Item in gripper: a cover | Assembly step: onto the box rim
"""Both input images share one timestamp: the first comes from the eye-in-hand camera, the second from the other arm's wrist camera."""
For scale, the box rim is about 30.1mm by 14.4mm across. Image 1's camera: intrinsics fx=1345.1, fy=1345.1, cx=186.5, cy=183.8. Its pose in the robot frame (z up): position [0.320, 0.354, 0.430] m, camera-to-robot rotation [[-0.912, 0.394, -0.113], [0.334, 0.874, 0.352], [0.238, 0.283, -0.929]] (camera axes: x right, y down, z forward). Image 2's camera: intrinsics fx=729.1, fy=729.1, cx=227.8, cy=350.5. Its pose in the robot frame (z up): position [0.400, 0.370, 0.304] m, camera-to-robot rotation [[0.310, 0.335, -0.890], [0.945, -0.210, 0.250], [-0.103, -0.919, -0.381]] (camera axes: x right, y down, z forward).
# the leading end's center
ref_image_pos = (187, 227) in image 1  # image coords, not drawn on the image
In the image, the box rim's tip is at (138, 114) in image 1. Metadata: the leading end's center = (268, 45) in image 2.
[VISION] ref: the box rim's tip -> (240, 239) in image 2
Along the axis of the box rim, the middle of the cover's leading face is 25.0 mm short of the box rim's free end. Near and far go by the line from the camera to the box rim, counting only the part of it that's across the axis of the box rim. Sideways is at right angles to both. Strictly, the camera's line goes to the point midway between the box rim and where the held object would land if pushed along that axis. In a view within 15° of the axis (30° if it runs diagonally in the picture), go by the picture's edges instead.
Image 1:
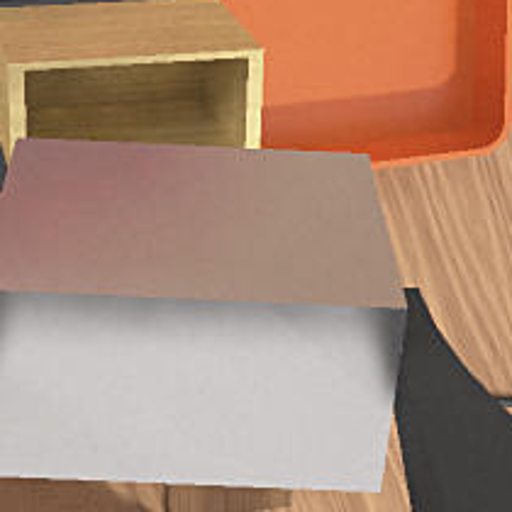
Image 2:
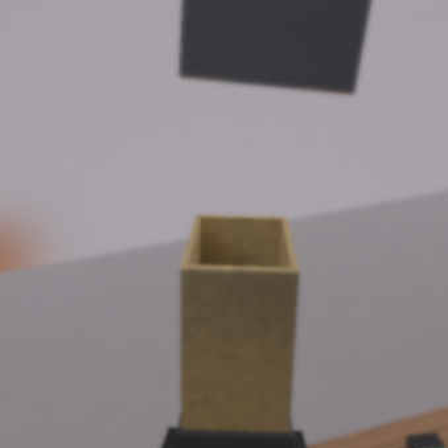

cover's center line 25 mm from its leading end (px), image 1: (186, 372)
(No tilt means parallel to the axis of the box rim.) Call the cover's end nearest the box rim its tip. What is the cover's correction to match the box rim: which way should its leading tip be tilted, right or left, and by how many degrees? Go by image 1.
Left, 13.8 degrees
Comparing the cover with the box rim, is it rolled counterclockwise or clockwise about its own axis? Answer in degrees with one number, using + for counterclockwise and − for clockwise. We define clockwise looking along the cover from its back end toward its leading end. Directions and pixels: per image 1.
-1.3
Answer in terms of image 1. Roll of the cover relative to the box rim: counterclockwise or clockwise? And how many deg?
clockwise, 1.3 degrees
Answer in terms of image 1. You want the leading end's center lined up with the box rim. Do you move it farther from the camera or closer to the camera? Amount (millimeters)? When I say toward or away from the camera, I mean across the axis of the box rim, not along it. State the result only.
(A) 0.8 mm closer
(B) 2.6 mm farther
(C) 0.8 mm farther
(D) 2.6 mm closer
D
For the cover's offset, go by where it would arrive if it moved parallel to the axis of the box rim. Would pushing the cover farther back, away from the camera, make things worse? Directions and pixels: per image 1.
Yes
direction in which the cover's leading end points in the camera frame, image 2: [-0.08, 0.80, 0.60]
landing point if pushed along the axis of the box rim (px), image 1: (138, 137)
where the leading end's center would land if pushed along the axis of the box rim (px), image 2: (260, 239)
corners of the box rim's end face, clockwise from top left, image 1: (7, 64), (264, 49), (259, 162), (12, 181)
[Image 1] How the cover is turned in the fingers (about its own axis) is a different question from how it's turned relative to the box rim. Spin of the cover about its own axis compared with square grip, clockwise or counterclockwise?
clockwise
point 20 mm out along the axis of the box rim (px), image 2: (245, 87)
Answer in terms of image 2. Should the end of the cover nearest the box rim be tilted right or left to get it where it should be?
right
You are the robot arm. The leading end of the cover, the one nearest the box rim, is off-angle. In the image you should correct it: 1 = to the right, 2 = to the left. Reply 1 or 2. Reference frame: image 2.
1
